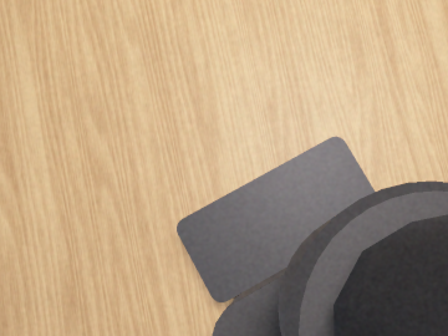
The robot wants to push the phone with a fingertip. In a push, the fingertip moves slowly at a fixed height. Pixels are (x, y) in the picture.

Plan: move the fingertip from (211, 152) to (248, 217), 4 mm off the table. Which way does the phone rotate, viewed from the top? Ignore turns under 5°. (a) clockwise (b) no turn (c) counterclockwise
c
